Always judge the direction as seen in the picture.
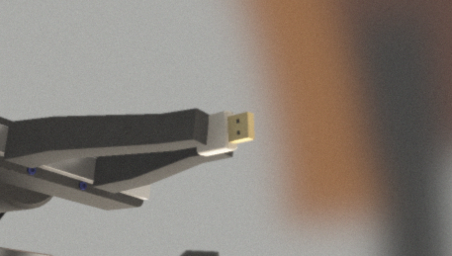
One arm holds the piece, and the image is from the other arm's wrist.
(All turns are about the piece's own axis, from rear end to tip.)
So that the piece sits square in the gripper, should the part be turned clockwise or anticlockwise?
clockwise
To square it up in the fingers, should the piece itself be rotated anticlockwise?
no
